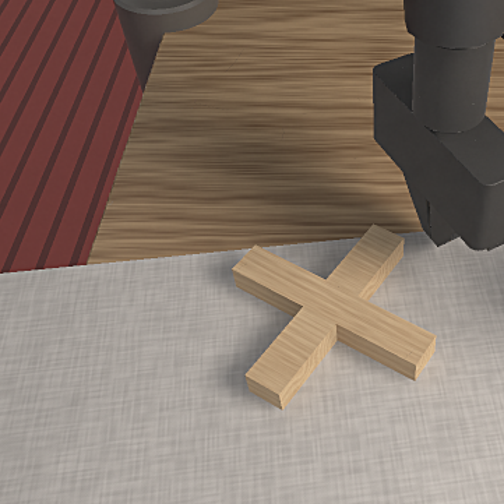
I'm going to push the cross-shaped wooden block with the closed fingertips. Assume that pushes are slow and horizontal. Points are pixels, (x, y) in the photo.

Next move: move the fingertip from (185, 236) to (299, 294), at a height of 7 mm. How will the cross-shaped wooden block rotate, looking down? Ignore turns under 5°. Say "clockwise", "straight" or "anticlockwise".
straight
